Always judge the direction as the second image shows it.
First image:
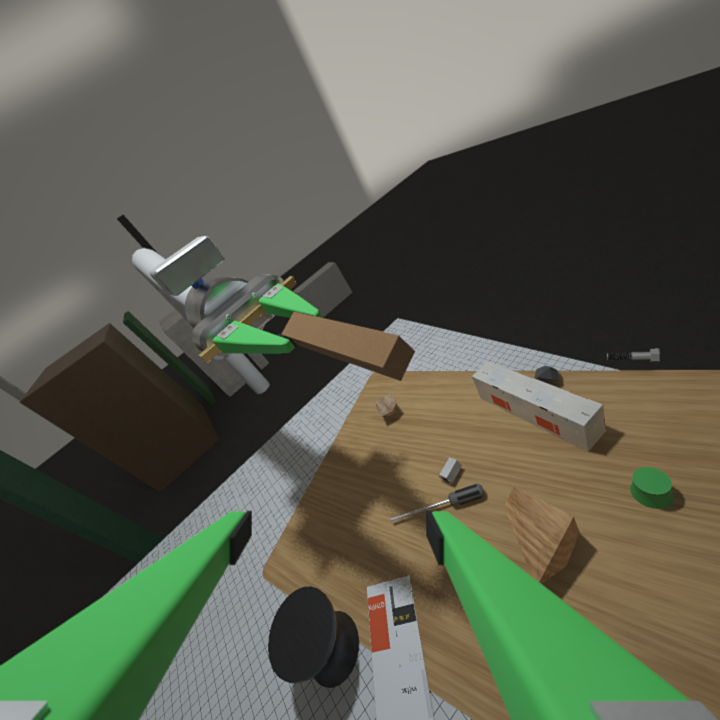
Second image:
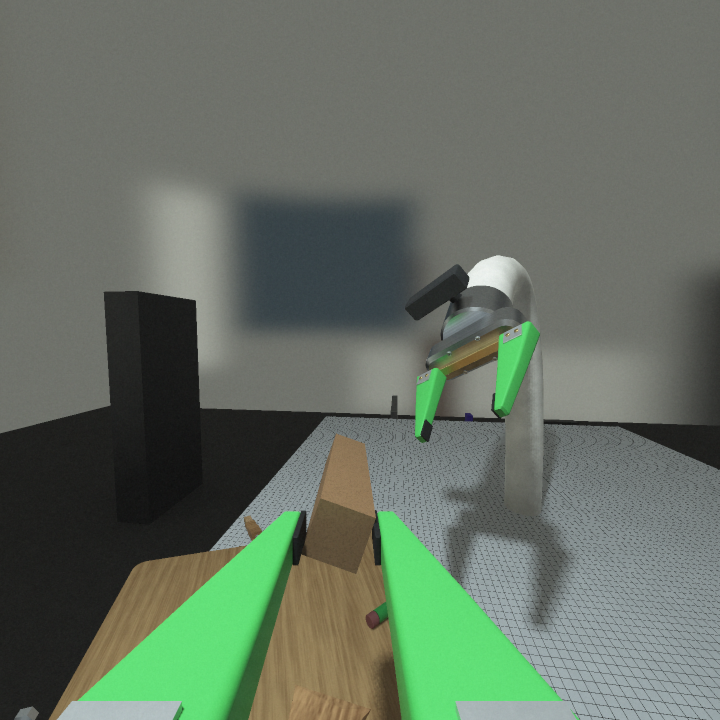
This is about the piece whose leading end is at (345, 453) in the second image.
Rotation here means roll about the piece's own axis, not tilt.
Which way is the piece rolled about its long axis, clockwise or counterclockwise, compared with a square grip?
Clockwise
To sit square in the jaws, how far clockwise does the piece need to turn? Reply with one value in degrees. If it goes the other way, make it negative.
-20
